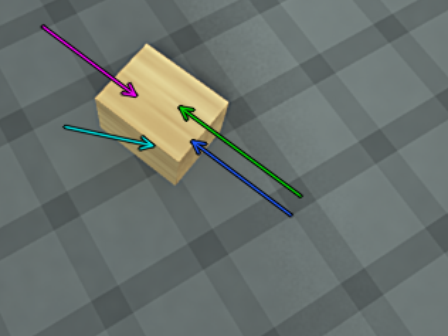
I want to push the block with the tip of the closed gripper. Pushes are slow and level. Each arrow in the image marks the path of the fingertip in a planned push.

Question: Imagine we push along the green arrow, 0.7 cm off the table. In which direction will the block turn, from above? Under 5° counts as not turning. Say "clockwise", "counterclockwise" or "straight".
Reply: counterclockwise
